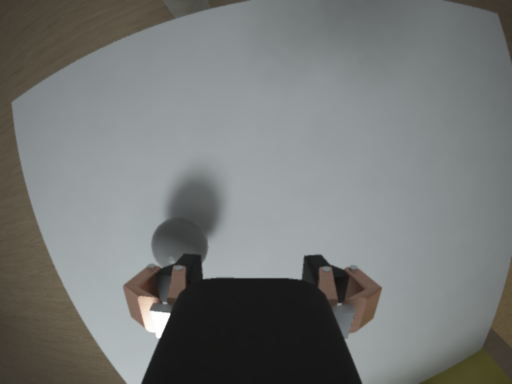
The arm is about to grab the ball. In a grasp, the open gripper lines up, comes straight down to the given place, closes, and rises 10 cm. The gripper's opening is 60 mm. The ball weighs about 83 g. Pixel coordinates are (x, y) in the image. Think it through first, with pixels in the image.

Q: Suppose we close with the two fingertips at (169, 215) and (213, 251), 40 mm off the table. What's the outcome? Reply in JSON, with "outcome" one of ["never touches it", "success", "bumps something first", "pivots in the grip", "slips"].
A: Way in: clear.
The fingers overlap it by 19 mm from their tips.
They meet a corner or a slope.
That's too steep for friction to hold.
Answer: {"outcome": "slips"}
